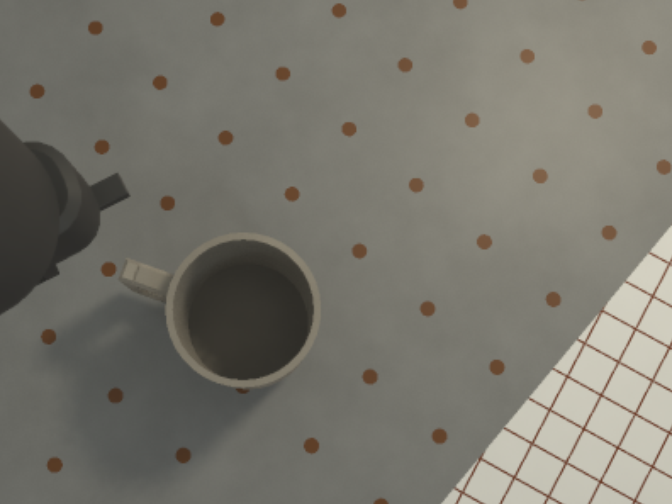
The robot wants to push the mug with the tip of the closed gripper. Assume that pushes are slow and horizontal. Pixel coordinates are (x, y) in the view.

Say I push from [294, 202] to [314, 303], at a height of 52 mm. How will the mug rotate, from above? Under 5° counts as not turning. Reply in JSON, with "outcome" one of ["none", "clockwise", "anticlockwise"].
{"outcome": "clockwise"}
